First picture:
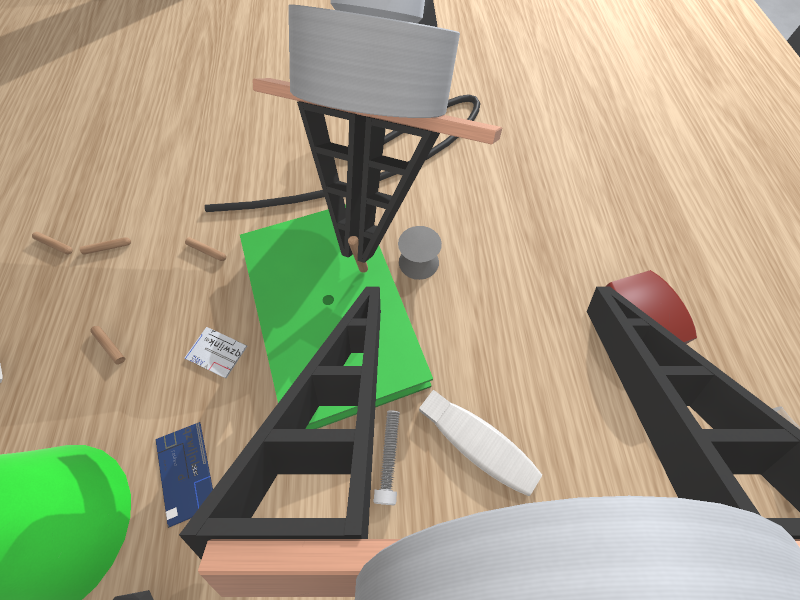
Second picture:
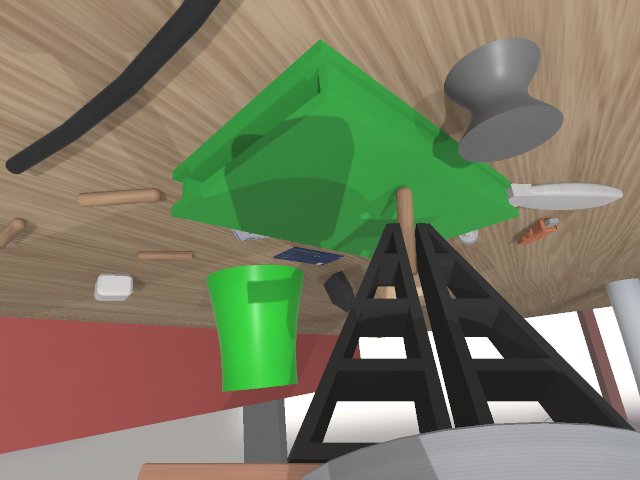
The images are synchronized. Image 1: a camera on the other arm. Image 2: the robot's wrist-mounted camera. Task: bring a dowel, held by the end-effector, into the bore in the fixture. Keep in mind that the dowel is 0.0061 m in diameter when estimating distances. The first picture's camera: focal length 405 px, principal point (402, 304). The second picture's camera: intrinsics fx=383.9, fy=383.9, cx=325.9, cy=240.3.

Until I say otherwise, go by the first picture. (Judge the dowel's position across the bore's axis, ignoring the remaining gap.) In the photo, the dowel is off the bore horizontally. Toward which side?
The right side

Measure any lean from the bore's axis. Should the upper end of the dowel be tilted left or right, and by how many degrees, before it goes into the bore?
Right, 5 degrees

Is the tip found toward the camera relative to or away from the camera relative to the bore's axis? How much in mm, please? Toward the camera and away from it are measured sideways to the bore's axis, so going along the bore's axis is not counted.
away, 14 mm

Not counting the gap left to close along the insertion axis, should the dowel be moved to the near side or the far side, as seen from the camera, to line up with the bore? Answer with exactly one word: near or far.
near

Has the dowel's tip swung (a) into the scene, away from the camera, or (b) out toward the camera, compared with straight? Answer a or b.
b

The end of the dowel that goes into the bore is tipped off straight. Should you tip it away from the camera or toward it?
away

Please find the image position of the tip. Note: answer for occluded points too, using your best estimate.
(364, 270)

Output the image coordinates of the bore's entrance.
(328, 299)

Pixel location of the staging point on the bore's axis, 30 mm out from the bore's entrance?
(319, 276)

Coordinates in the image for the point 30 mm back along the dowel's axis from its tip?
(354, 244)

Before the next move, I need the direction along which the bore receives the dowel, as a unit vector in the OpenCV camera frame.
[0.01, 0.43, 0.90]

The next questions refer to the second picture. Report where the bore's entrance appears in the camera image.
(366, 215)

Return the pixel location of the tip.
(403, 187)

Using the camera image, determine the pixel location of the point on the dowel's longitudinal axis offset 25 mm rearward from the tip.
(407, 250)

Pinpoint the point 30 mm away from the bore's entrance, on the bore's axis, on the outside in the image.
(375, 280)

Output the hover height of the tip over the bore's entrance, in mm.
1 mm

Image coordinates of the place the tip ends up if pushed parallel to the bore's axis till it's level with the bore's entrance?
(403, 185)

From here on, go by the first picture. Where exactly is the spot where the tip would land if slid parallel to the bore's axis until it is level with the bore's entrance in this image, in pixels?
(364, 271)
